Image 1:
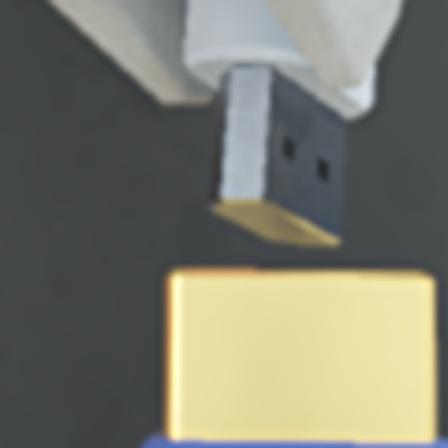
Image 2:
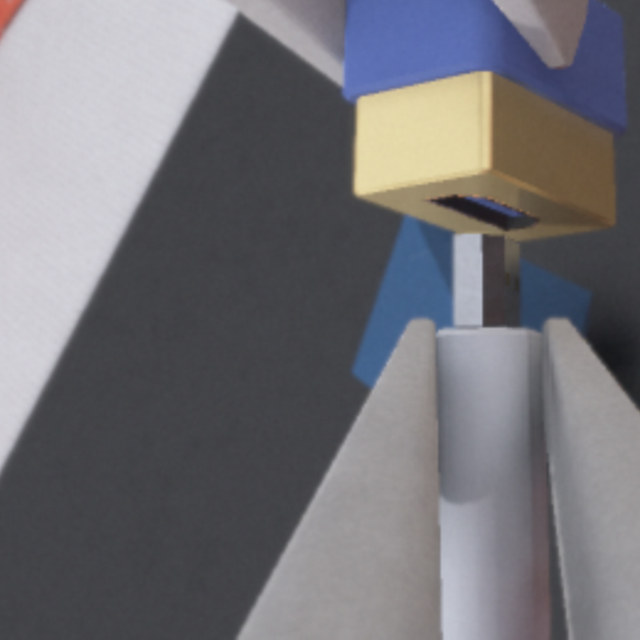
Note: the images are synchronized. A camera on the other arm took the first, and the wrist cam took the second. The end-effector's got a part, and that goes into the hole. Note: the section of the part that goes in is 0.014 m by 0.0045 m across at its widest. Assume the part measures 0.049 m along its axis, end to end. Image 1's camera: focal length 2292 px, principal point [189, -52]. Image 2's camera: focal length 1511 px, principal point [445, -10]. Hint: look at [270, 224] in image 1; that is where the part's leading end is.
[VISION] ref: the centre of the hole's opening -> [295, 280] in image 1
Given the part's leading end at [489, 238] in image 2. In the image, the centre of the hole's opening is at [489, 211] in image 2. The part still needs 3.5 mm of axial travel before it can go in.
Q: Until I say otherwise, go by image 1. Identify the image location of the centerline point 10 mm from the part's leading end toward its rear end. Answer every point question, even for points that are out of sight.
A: [279, 75]

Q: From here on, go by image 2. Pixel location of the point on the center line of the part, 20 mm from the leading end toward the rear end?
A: [492, 449]

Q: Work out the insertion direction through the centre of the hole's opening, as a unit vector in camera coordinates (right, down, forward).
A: [0.01, -0.92, 0.38]

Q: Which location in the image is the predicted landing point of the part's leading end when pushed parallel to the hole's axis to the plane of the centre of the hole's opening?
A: [489, 203]

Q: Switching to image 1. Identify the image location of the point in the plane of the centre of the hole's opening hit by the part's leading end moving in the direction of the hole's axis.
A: [269, 278]

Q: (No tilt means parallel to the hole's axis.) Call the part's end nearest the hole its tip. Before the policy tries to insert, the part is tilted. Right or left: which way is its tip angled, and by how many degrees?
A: Left, 3.4 degrees

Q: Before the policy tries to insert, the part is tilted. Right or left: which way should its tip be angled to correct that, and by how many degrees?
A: Right, 3.4 degrees

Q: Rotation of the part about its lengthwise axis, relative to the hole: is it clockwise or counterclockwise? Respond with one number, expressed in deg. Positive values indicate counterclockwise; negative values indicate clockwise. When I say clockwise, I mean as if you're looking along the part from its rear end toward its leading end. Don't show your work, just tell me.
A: -22.9

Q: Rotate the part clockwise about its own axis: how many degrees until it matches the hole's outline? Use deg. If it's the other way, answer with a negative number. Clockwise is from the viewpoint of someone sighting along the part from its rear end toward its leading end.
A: -22.9

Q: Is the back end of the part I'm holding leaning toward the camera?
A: No.

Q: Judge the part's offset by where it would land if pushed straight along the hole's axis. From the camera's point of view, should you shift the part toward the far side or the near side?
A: The far side

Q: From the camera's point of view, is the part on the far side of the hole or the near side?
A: The near side

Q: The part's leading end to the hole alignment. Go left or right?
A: Right

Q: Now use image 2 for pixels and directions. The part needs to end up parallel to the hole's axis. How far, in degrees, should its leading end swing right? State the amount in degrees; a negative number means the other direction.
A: 0.7
